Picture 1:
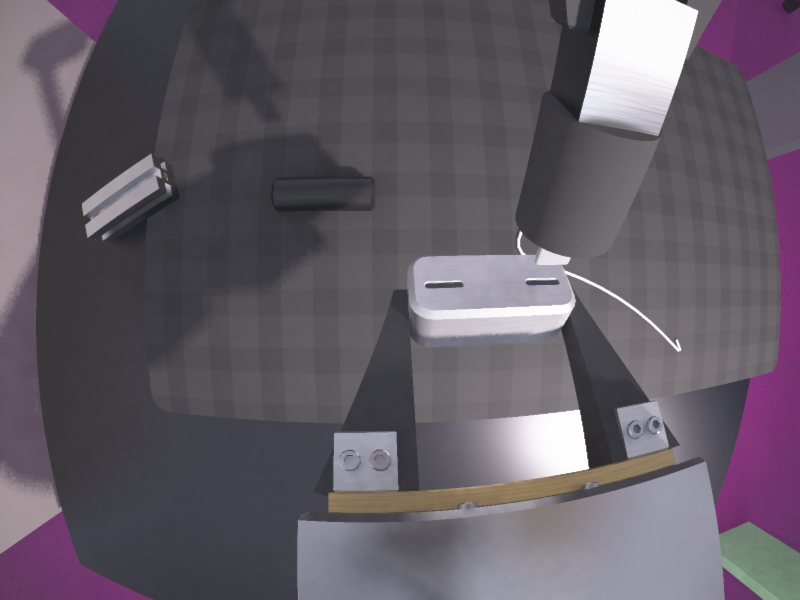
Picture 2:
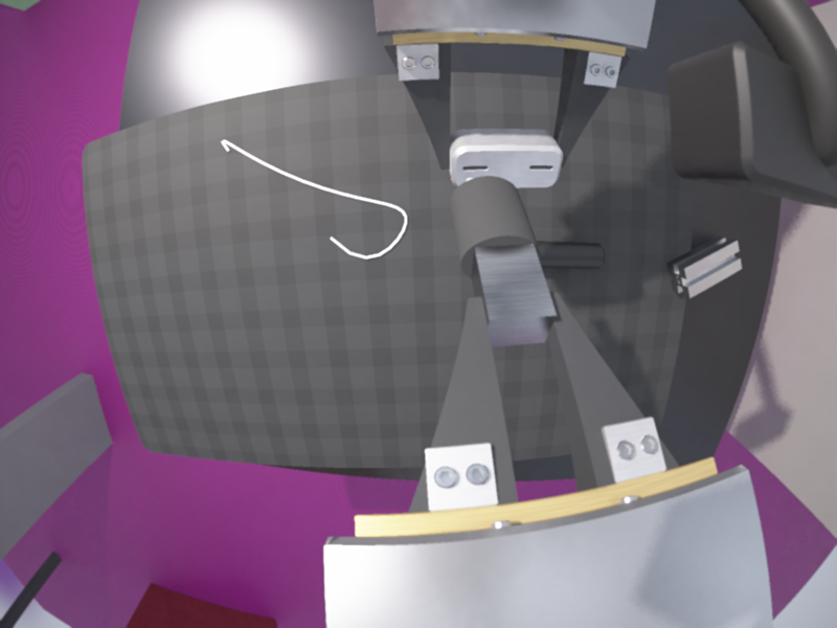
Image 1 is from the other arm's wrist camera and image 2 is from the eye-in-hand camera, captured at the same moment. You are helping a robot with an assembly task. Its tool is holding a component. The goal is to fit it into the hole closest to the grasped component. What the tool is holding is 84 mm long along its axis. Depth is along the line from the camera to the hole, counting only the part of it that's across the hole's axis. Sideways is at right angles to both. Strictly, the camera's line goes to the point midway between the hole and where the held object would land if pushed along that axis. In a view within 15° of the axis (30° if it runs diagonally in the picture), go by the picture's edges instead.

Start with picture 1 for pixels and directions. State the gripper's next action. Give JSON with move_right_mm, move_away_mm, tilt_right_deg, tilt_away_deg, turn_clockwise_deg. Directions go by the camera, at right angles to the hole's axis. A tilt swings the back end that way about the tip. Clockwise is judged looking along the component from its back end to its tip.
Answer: {"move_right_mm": -0.1, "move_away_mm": 0.0, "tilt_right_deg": 0, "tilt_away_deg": 0, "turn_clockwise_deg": 0}
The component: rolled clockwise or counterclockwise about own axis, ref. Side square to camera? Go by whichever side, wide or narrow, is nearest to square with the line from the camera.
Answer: Counterclockwise
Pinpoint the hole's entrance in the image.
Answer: (542, 281)
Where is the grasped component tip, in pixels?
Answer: (551, 262)
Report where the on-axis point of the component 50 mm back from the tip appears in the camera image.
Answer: (601, 119)
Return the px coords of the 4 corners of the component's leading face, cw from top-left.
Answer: (534, 260), (565, 260), (567, 264), (535, 264)
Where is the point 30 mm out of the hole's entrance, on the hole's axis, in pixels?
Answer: (570, 212)
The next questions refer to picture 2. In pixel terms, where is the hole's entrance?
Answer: (475, 168)
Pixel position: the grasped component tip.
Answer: (478, 179)
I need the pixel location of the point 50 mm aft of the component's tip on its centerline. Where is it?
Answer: (500, 256)
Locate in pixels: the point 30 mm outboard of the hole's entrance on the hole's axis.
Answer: (486, 207)
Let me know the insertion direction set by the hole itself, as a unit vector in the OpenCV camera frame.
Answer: [-0.06, -0.82, 0.57]
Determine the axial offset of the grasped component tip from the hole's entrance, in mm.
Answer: 10 mm
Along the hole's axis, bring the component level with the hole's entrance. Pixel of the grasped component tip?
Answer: (475, 168)
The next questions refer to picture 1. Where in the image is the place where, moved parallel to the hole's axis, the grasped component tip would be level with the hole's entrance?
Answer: (543, 281)
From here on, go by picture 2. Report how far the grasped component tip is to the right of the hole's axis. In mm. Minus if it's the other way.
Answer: 0
